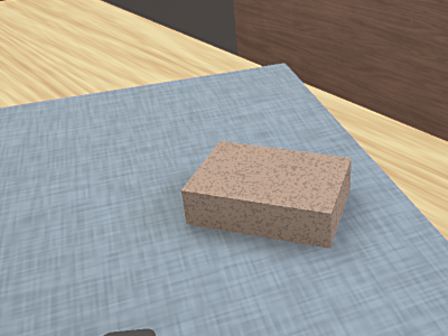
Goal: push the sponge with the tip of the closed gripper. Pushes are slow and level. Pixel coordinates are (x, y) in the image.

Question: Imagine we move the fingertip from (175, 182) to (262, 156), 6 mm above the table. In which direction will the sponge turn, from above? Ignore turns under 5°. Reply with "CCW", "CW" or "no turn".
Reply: CW
